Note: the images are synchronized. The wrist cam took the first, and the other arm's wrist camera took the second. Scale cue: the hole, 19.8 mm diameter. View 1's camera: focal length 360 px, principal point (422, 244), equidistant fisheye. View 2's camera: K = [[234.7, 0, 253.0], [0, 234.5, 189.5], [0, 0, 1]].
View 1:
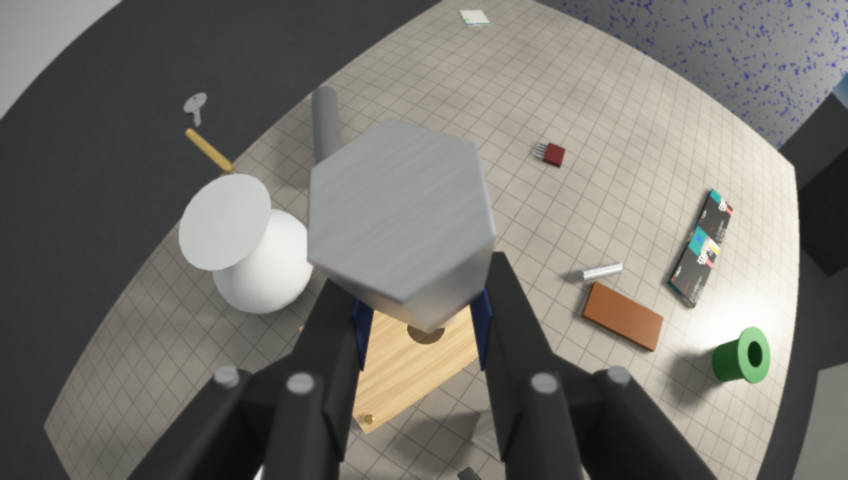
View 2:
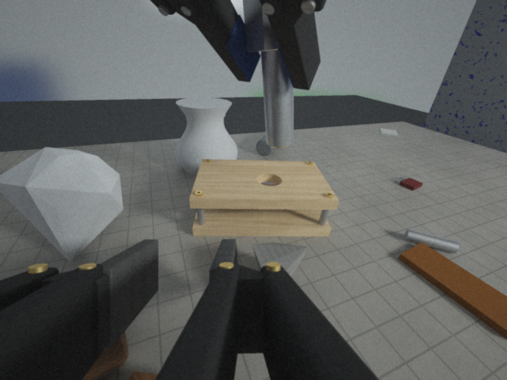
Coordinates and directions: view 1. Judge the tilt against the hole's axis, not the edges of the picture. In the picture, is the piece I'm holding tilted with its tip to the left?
No

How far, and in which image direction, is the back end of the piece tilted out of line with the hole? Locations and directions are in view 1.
6° to the left

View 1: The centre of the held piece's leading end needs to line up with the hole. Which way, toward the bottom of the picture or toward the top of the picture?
Down

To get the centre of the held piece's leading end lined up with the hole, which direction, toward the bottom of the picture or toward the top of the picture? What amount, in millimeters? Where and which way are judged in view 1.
Down, 1.9 mm

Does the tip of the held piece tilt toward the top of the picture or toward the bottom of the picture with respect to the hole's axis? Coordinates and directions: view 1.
Up

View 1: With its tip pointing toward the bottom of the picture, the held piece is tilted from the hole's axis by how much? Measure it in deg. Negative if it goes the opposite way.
-5
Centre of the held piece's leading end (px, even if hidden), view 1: (437, 307)
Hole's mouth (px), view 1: (425, 325)
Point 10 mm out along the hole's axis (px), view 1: (426, 321)
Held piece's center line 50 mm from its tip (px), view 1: (426, 278)
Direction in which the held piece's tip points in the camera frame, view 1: [0.11, 0.34, 0.94]
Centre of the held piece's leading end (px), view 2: (280, 144)
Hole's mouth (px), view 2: (269, 179)
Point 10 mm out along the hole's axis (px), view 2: (270, 168)
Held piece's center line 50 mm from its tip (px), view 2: (277, 64)
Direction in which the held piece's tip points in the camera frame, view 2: [0.09, 0.85, 0.53]
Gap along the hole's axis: 29.2 mm
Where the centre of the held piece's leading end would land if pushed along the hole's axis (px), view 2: (275, 180)
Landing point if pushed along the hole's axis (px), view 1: (435, 321)
